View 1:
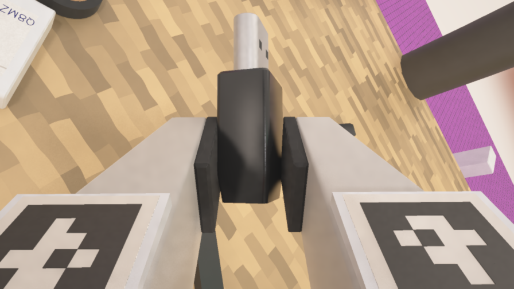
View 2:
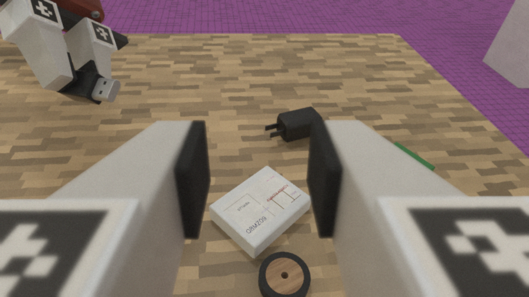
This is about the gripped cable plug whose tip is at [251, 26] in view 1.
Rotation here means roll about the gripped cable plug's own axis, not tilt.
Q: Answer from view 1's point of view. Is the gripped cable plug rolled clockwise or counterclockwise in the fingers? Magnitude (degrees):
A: counterclockwise, 16 deg

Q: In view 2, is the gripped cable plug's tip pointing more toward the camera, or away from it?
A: toward

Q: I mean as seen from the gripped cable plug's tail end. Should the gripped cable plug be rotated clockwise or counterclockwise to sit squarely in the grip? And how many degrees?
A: clockwise, 16 deg
